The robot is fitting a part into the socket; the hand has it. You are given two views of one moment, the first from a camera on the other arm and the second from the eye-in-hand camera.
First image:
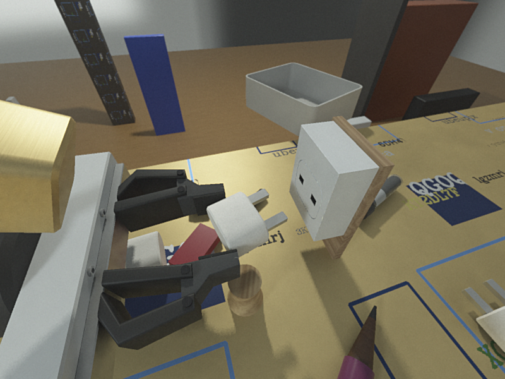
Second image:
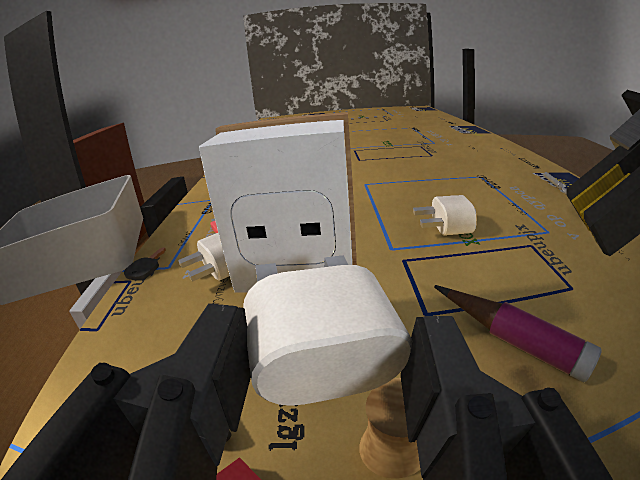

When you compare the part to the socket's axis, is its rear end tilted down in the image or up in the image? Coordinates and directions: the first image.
Down
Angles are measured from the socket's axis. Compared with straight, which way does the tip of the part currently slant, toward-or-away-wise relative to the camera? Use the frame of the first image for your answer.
Away from the camera
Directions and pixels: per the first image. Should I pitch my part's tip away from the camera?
No.
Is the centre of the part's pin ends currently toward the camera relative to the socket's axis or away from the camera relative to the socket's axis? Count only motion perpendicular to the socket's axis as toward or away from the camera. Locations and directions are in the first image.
Toward
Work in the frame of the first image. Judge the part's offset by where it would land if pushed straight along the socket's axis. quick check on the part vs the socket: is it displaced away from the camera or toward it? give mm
toward the camera, 8.1 mm
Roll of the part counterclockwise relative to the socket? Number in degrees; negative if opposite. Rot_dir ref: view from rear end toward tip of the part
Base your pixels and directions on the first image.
-7
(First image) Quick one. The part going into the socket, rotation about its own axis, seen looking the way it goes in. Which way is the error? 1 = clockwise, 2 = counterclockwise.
1
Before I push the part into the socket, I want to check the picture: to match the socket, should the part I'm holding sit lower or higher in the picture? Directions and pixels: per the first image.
higher
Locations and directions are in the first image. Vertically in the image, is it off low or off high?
Low
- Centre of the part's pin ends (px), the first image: [275, 203]
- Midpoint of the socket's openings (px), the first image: [307, 189]
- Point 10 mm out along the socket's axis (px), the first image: [294, 191]
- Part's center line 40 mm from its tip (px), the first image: [223, 231]
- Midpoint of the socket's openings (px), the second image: [283, 230]
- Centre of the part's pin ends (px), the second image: [300, 264]
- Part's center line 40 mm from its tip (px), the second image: [333, 363]
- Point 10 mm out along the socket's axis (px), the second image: [278, 243]
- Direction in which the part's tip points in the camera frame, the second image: [-0.24, -0.50, 0.83]
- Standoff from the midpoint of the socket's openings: 27.8 mm
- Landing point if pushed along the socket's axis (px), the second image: [308, 225]
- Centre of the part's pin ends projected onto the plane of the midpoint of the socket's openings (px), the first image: [313, 197]
